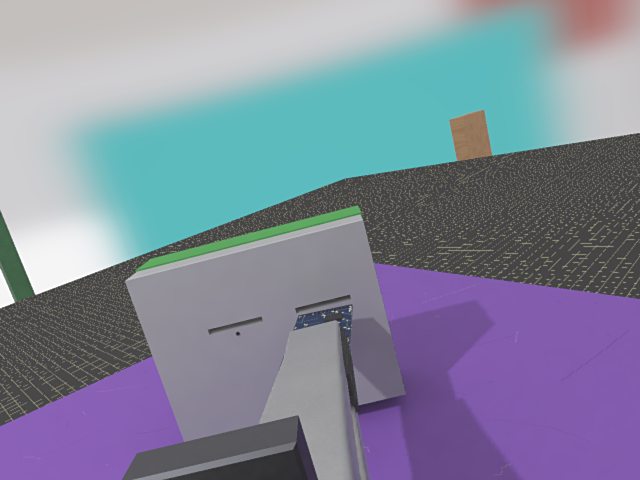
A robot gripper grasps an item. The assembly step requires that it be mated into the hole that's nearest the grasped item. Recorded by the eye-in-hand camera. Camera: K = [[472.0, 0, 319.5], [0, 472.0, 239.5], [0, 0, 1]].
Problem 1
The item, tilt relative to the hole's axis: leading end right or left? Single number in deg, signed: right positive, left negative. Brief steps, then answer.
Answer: Leading end at (325, 311)
10 mm back along its center line: (323, 319)
If it were straight, that would be at (325, 319)
The difference has a component of 2.2 px left
At about 2.2 px/mm, that's 2.2 / 2.2 = 1.0 mm
Its rear end leans asin(1.0 / 10) = 6° that way, so its leading end points right
So: 6
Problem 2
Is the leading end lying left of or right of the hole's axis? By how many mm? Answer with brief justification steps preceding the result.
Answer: Leading end at (325, 311), hole at (323, 304)
Gap along the axis ≈ 6.6 mm
Pushed straight in, it lands at (325, 306)
Its miss has a component of 2.3 px right
Scale that way ≈ 2.05 px/mm
Offset = 2.3 / 2.05 = 1.1 mm
So: right, 1.1 mm
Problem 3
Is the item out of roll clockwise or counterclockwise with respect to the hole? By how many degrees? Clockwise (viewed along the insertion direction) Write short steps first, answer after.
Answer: Across its leading end, its midline runs from (299, 316) to (352, 305)
Matched to the hole, that would run from (298, 316) to (352, 305)
So it's rolled about 0°
So: 0°
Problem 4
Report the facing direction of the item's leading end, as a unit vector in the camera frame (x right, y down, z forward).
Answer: [0.10, -0.24, 0.97]
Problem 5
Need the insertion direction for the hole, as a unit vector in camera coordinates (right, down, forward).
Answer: [0.00, -0.22, 0.98]
